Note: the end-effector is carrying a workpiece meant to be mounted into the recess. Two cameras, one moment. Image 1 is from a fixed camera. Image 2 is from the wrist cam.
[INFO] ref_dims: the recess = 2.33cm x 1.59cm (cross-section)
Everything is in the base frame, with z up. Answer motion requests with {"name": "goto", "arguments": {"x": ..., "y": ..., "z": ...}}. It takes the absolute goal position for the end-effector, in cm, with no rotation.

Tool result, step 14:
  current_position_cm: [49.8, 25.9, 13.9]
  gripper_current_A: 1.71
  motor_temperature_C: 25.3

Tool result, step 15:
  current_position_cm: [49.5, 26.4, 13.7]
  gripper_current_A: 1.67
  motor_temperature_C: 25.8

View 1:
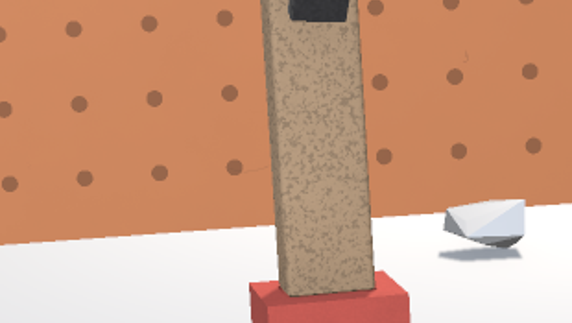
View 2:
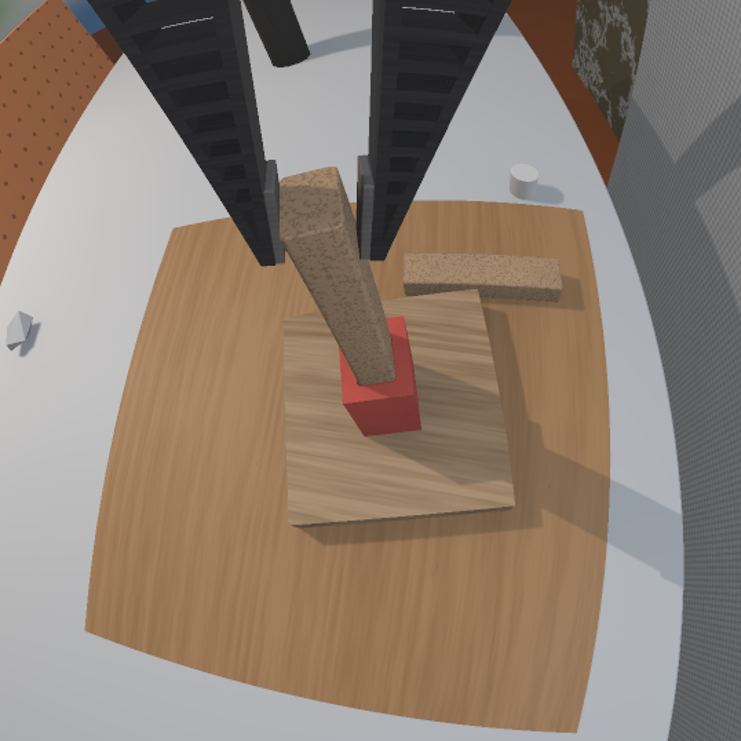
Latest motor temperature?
25.8 C

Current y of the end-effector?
26.4 cm

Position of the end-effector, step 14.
[49.8, 25.9, 13.9]

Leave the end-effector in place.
{"name": "goto", "arguments": {"x": 49.5, "y": 26.4, "z": 13.7}}
